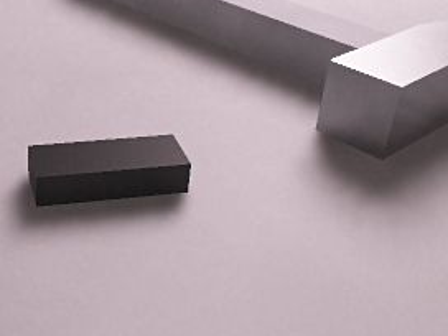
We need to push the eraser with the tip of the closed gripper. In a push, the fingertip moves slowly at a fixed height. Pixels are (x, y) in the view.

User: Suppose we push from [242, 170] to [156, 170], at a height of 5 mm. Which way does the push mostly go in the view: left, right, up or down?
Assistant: left

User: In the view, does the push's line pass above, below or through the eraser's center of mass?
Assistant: Through it

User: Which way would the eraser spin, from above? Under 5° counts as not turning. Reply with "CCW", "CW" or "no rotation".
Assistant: no rotation
